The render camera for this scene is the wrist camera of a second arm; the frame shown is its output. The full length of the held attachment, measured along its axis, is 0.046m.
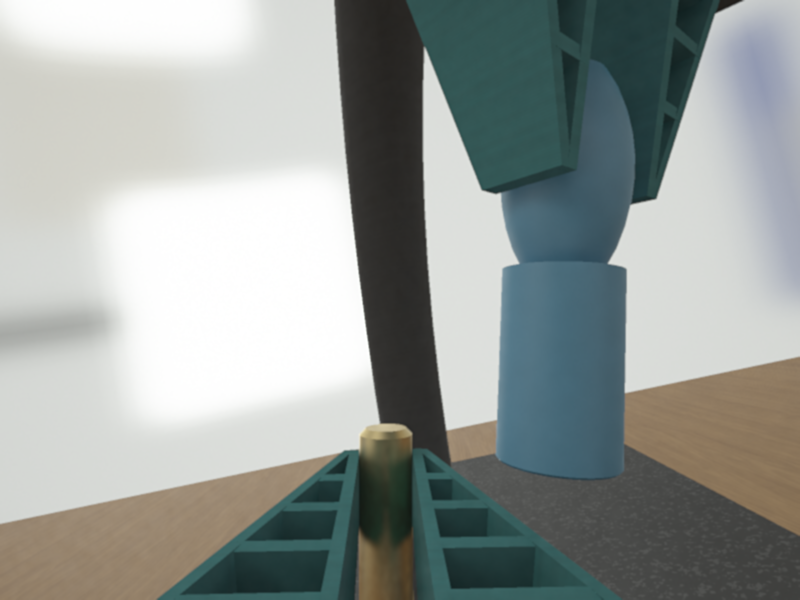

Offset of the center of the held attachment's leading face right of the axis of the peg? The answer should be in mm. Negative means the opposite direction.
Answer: 23
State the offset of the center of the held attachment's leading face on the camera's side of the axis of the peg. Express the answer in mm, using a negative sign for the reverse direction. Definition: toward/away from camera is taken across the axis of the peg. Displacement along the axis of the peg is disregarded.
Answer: 22
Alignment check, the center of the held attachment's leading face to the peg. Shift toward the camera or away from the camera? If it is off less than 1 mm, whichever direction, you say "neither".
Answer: away
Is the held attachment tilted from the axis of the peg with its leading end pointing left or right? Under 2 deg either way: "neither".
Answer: left
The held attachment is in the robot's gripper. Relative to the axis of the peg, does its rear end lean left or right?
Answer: right
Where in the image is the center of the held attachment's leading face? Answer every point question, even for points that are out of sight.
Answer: (557, 462)
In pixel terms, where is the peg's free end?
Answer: (385, 427)
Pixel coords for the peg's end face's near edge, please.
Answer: (382, 431)
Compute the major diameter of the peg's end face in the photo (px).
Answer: 40
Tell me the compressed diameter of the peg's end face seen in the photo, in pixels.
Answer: 8
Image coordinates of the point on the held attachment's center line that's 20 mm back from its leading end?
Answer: (561, 289)
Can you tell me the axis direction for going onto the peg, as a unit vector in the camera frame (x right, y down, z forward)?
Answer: [0.01, 1.00, -0.07]
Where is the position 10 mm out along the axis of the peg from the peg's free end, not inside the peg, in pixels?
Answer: (385, 366)
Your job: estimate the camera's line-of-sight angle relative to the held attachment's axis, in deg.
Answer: 77
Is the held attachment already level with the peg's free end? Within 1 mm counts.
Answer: yes
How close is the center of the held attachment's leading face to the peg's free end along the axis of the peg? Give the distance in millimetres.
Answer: 1 mm
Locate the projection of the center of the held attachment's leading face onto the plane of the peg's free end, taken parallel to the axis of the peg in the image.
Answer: (557, 467)
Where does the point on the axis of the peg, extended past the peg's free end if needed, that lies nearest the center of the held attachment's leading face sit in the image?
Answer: (385, 424)
